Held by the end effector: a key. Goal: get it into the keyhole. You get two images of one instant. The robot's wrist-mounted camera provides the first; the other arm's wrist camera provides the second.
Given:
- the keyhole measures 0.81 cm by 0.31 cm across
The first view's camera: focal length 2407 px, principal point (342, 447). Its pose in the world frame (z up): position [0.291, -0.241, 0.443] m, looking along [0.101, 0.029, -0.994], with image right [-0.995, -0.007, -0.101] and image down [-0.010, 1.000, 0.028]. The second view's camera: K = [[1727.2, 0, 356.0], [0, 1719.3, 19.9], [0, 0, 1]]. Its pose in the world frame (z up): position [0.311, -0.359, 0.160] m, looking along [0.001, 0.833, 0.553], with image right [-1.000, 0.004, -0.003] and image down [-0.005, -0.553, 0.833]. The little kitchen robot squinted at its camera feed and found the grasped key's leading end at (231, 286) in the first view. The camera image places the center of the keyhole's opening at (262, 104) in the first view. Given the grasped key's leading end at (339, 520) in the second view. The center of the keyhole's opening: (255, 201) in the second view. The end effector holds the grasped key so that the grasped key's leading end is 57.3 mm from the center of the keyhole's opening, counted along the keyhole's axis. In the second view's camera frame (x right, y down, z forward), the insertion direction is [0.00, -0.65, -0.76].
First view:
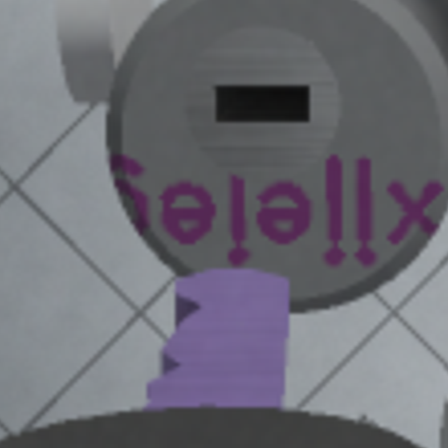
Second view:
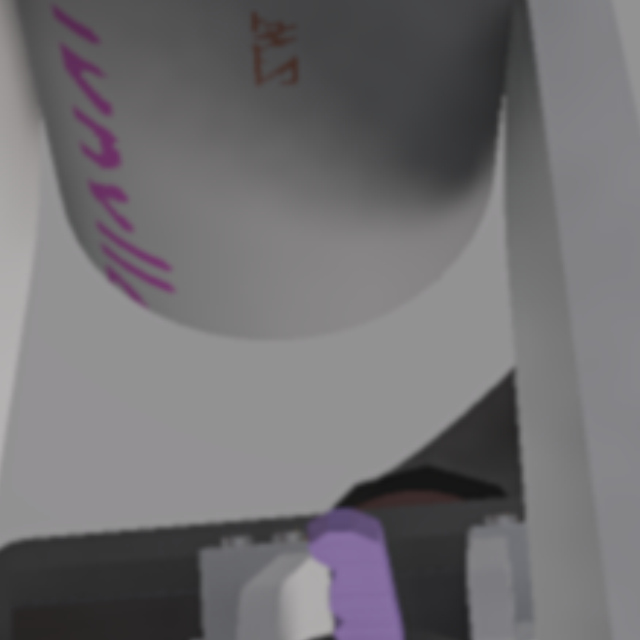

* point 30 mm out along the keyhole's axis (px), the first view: (210, 173)
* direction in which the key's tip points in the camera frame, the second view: [-0.10, -0.65, -0.76]
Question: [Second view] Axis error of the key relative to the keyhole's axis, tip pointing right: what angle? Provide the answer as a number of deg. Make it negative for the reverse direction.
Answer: -5.7
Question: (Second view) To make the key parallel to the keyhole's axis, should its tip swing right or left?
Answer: right
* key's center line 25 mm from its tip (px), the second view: (363, 619)
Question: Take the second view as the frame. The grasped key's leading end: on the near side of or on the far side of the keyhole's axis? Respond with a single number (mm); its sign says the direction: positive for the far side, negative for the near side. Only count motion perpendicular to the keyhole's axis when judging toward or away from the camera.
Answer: 1.4
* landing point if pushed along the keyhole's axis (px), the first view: (325, 125)
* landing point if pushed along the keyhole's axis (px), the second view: (332, 180)
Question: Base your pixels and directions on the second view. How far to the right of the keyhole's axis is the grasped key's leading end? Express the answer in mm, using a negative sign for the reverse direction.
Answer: 5.5
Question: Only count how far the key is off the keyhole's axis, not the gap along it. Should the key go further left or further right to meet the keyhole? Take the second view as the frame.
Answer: left
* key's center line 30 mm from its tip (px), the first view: (207, 426)
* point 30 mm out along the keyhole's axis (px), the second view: (271, 402)
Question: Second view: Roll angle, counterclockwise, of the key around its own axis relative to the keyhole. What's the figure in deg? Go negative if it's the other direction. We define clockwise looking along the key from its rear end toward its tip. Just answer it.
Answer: -0.1
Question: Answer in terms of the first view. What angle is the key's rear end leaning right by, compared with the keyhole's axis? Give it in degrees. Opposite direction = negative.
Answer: 5.7
